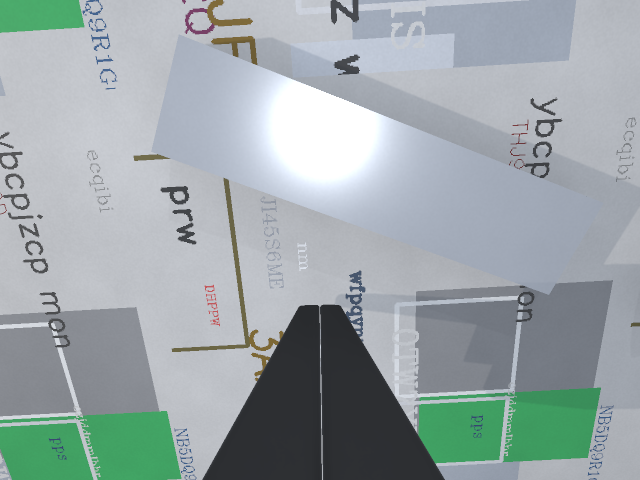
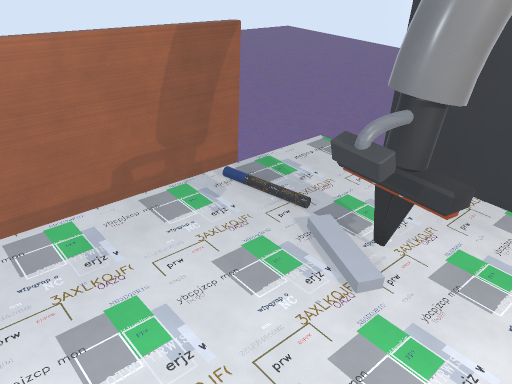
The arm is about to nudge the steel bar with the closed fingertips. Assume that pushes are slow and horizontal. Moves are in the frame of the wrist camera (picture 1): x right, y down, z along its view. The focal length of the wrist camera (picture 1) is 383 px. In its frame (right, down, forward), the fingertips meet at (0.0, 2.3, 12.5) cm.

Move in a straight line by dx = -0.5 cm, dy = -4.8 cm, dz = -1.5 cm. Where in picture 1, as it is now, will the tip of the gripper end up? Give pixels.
(300, 150)

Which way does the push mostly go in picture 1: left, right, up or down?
up

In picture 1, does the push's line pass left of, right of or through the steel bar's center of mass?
Left of it

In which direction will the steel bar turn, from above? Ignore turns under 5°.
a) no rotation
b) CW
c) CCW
b
